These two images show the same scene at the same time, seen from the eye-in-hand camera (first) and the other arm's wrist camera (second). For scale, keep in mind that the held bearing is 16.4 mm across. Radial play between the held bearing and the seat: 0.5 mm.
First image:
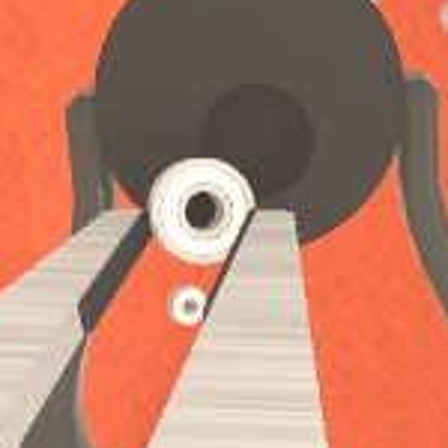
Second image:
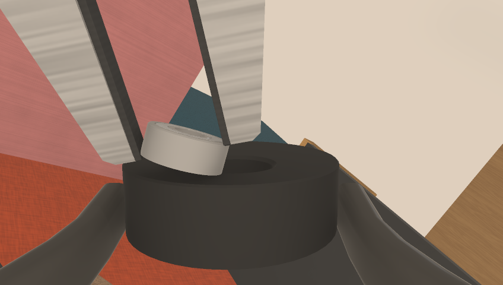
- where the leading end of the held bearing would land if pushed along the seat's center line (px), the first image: (198,207)
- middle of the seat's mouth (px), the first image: (256,141)
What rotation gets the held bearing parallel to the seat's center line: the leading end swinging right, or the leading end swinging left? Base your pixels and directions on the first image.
right
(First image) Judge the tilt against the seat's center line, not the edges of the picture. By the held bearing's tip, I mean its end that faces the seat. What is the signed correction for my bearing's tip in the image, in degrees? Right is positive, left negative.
16°
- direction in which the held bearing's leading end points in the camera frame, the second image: [-0.27, 0.96, 0.08]
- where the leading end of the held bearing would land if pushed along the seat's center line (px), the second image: (182,174)
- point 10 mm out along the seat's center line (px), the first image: (254,146)
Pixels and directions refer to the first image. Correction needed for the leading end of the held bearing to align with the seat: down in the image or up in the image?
up
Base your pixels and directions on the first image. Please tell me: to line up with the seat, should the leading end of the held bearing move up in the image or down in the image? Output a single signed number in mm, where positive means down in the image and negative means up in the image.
-10.6
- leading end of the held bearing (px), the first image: (197,209)
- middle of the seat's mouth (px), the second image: (234,163)
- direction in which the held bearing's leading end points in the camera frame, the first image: [-0.44, 0.01, 0.90]
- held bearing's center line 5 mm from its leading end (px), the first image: (203,211)
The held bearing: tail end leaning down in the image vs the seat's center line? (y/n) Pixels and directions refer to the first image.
no
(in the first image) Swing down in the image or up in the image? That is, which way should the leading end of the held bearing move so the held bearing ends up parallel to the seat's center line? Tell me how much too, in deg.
5° up
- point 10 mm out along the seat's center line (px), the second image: (234,119)
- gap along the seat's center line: 2.5 mm
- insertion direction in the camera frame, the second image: [0.00, 0.99, 0.16]
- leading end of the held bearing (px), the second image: (181,162)
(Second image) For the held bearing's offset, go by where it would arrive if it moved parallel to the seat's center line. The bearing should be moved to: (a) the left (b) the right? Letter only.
b
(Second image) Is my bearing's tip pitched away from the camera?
No.
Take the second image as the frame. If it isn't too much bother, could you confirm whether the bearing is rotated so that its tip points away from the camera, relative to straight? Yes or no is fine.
No
